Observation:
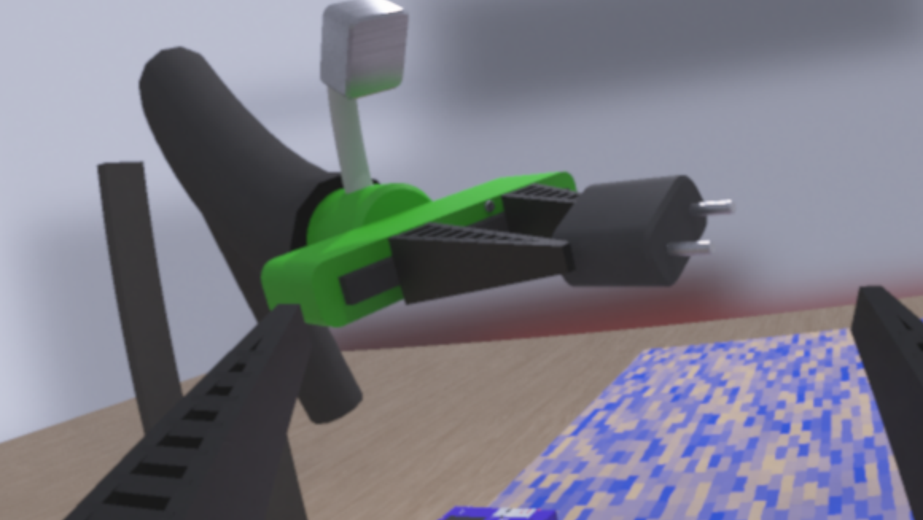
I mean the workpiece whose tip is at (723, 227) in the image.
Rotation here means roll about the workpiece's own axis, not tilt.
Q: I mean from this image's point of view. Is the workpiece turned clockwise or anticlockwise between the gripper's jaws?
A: anticlockwise
